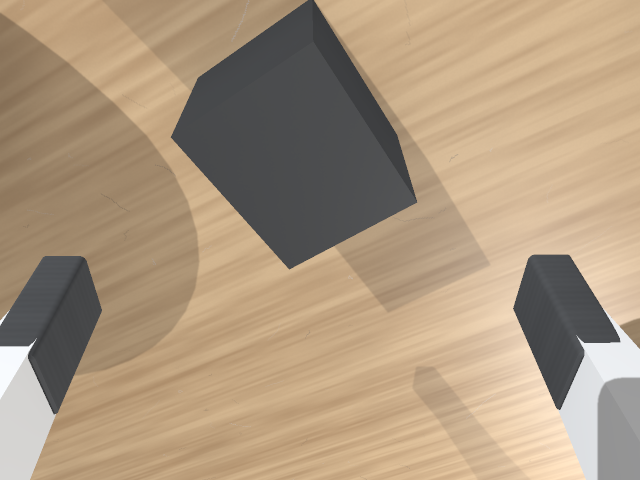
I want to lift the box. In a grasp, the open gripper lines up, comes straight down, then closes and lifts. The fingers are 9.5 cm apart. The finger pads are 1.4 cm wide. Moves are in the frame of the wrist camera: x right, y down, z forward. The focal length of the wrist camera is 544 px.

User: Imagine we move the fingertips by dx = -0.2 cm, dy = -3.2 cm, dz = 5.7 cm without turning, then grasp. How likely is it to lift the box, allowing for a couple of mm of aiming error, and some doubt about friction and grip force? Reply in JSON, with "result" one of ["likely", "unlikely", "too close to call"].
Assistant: {"result": "unlikely"}

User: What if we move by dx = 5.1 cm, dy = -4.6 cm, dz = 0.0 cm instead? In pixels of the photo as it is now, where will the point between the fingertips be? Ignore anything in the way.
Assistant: [535, 76]

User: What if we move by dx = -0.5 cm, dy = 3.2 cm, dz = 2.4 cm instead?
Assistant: [293, 396]
